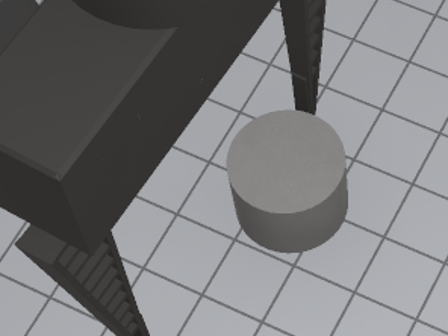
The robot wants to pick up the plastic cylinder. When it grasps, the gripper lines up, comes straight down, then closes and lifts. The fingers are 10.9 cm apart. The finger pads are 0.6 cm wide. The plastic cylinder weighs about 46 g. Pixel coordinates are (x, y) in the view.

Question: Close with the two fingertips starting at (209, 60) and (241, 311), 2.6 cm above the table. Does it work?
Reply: No.
